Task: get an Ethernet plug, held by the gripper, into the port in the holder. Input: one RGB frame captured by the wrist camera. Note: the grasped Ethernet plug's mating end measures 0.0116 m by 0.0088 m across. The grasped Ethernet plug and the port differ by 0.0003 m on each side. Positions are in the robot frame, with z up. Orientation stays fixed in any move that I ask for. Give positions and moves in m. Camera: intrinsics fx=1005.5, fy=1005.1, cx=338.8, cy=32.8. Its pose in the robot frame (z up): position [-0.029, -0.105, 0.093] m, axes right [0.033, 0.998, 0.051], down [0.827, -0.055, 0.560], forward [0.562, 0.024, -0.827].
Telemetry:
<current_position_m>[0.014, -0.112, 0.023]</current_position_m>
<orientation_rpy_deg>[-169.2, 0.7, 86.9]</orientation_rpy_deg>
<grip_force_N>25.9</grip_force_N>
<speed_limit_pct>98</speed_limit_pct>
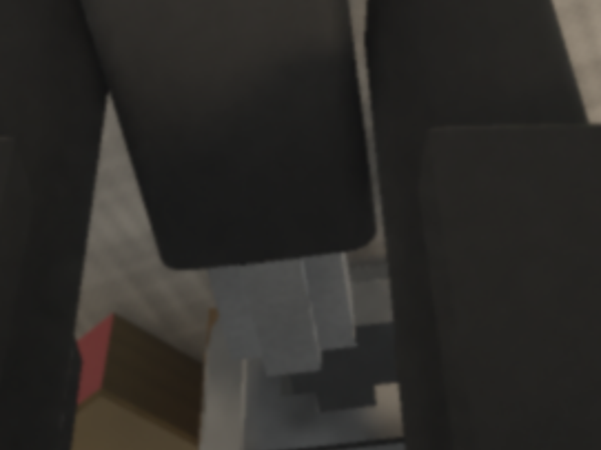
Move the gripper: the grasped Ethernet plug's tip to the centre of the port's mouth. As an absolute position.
[0.018, -0.107, 0.024]

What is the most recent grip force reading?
25.9 N
